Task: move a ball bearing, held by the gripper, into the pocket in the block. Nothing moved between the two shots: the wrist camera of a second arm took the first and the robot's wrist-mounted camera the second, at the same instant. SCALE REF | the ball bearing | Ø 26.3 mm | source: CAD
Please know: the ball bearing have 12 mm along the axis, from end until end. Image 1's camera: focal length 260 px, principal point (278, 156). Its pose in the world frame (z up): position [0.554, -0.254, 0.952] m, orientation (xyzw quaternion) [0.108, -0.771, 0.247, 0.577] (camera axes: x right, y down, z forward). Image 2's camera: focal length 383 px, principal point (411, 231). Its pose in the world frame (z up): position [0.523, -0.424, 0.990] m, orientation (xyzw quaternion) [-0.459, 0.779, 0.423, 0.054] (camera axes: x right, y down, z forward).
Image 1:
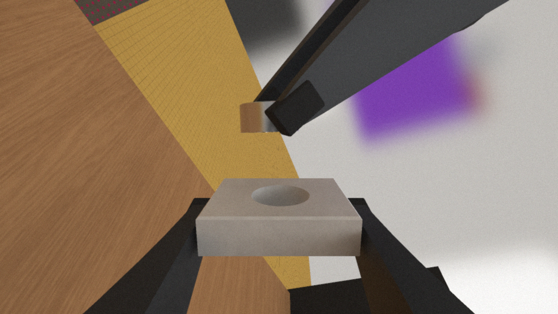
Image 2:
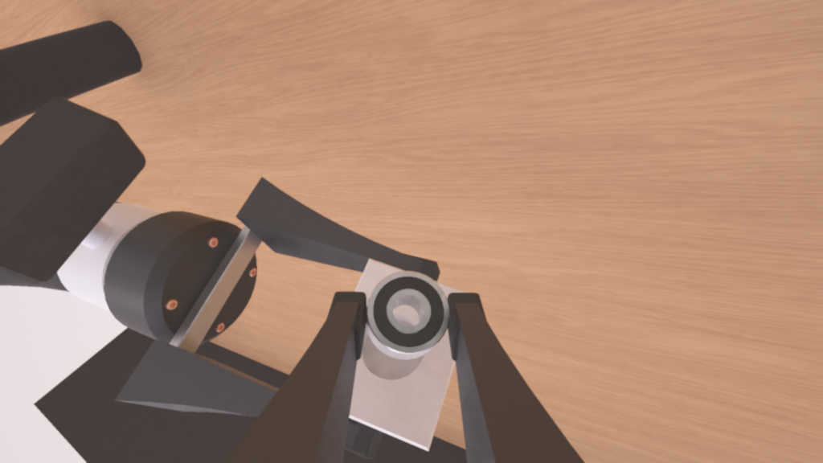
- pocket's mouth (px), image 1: (280, 194)
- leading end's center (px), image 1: (269, 132)
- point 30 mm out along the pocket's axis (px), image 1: (280, 129)
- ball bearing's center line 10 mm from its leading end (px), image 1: (269, 109)
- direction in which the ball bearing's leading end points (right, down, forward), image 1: [0.03, 1.00, 0.09]
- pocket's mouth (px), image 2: (392, 344)
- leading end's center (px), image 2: (404, 319)
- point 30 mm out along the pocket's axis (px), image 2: (387, 327)
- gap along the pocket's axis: 28.4 mm
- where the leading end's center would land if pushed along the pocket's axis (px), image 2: (406, 336)
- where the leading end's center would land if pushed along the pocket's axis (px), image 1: (270, 191)
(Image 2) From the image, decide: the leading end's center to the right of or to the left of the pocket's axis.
right
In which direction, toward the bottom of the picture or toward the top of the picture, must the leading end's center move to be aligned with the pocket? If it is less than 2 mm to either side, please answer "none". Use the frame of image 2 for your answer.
down
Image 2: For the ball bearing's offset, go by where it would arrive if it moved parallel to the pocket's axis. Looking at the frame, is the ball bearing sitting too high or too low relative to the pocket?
Too high
